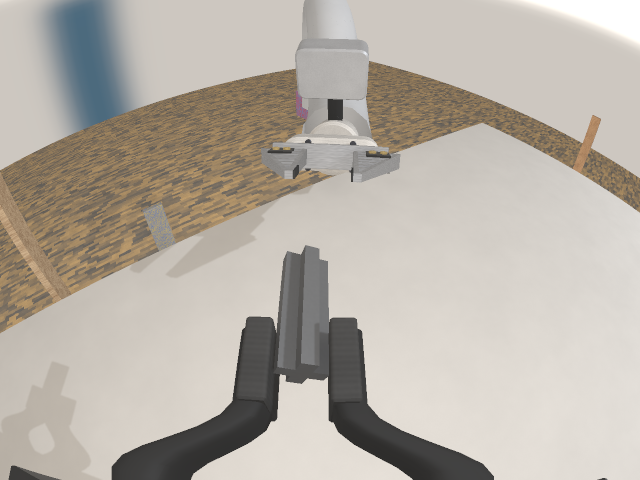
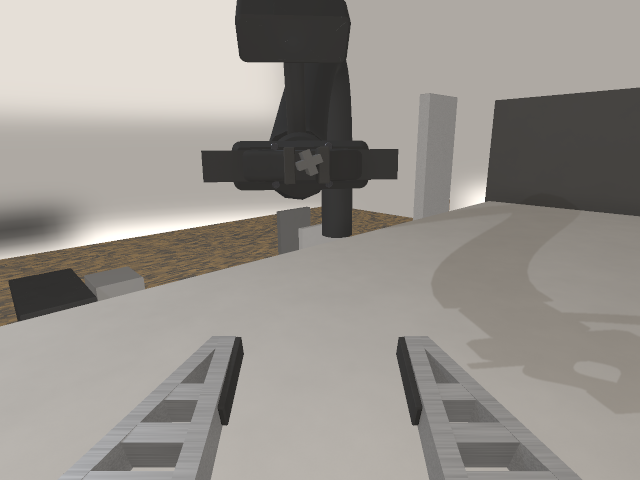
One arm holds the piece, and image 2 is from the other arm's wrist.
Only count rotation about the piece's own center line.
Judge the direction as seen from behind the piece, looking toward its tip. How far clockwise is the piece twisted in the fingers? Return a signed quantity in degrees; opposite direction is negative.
20
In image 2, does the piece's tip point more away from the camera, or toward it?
toward
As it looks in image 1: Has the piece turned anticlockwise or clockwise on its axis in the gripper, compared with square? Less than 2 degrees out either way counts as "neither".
clockwise
